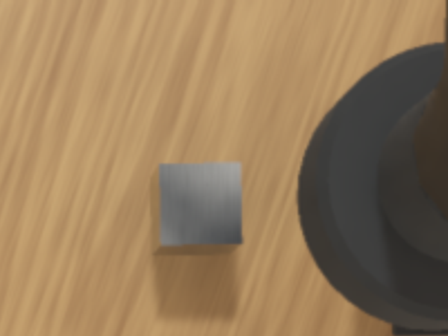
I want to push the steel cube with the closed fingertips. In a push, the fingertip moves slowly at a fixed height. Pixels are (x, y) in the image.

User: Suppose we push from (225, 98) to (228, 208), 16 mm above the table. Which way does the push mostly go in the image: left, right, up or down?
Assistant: down

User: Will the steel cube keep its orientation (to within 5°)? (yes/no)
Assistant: no
